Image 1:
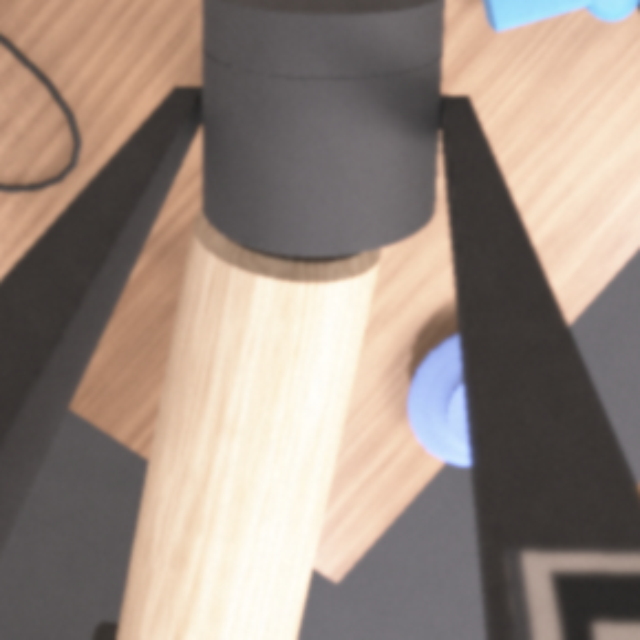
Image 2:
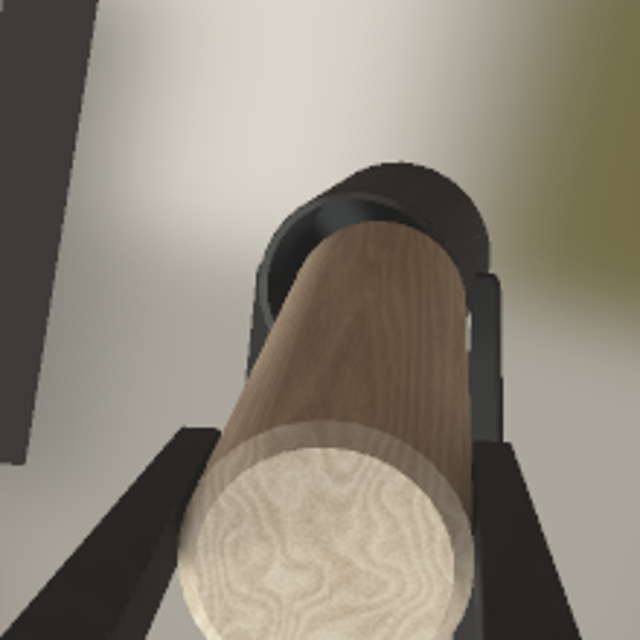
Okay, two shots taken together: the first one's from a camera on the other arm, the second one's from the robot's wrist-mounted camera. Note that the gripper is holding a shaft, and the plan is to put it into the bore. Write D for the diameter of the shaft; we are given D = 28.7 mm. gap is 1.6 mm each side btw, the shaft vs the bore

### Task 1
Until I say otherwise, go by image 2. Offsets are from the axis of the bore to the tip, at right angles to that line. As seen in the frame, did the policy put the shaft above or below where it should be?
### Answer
Below
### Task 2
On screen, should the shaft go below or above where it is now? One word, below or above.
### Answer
above
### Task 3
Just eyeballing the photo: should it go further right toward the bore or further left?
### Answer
It should go further left.
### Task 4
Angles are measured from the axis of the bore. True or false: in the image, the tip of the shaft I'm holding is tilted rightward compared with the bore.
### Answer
False
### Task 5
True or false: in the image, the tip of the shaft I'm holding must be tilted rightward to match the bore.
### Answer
True
